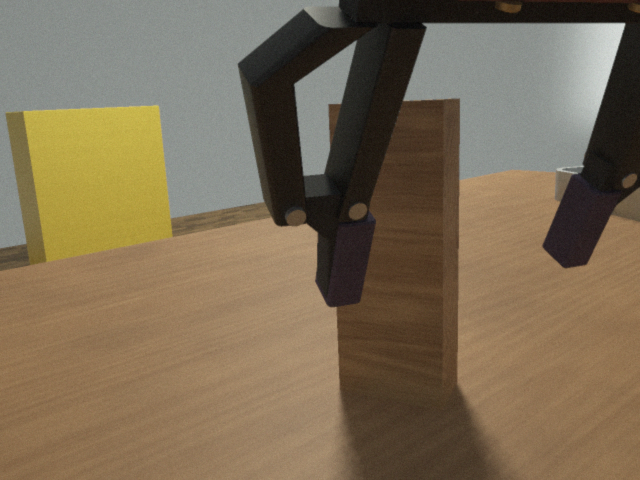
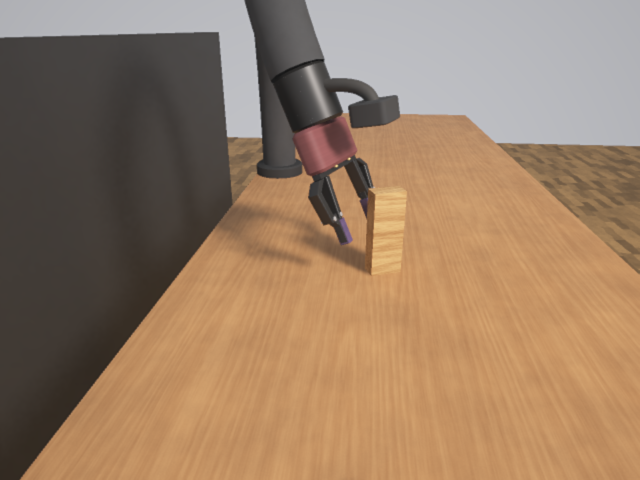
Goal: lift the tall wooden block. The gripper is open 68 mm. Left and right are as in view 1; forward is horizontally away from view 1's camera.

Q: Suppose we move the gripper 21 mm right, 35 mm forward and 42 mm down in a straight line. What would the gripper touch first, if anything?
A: The tall wooden block
